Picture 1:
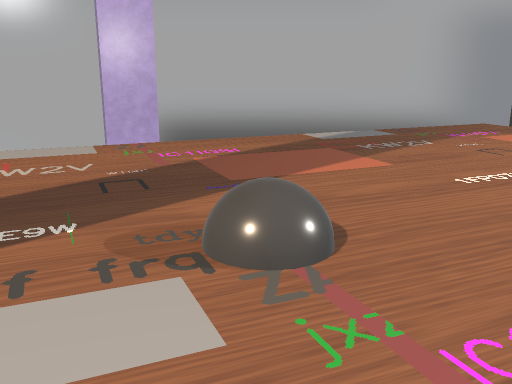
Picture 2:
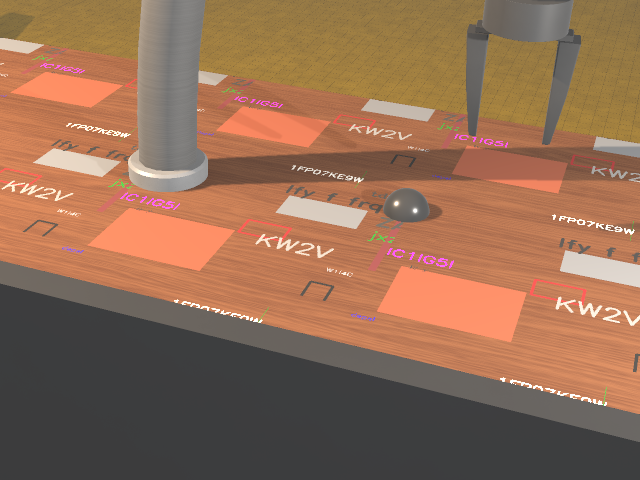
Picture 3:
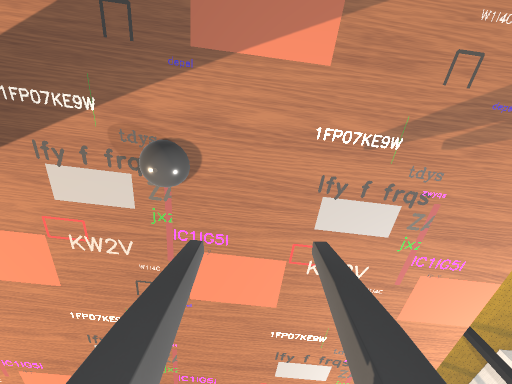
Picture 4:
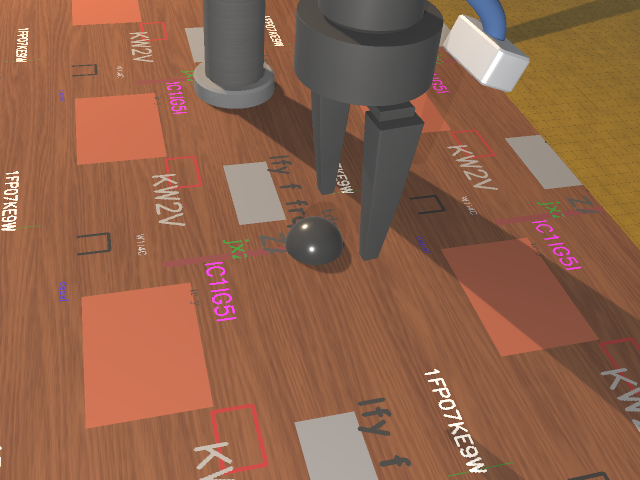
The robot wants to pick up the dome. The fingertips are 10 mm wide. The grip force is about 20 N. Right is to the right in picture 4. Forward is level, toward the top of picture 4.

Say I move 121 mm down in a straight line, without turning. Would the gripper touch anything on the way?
Yes.
